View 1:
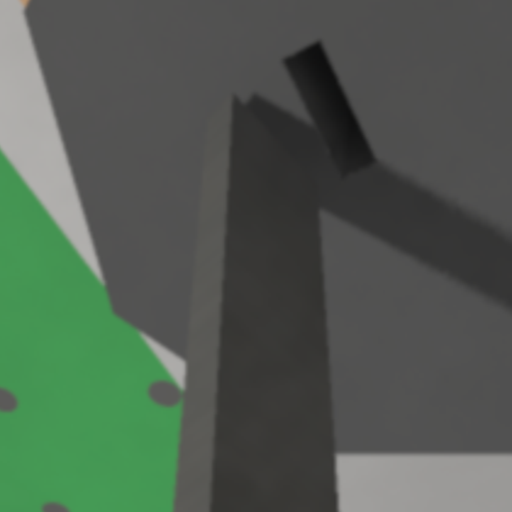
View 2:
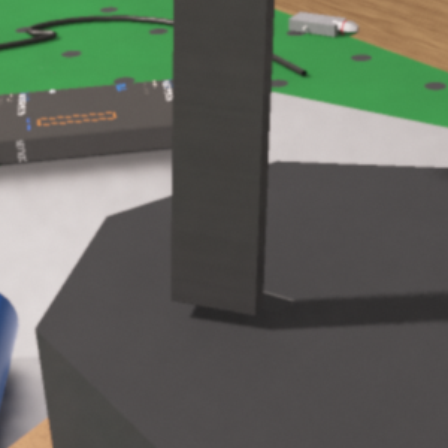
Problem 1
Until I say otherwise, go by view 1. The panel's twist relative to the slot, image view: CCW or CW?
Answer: CCW

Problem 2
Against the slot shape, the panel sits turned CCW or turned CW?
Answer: CCW

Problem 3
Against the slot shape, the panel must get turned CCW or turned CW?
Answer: CW

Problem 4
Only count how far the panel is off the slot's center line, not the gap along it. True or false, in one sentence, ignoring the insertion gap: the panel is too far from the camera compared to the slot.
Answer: True, it is too far from the camera.

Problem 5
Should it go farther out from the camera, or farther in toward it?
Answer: Farther in toward the camera, 5.4 mm.

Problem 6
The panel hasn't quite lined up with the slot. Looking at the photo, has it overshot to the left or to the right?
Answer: It has overshot to the left.

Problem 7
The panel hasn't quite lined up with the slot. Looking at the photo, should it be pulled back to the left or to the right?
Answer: It should be pulled back to the right.

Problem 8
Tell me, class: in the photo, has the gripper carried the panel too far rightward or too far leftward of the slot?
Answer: It has carried it too far leftward.

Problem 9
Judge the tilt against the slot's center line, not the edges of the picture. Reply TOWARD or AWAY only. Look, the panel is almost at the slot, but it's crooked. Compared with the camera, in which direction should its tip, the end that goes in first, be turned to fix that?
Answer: TOWARD

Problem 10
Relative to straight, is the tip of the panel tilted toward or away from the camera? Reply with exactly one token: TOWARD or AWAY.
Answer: AWAY

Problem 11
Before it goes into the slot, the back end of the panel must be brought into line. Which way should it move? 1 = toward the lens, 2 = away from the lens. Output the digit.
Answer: 2

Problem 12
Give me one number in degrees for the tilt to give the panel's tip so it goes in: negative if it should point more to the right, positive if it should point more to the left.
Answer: -6°

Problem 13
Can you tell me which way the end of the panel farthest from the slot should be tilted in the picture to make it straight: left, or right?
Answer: Left

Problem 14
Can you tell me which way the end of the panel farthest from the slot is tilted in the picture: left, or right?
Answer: Right
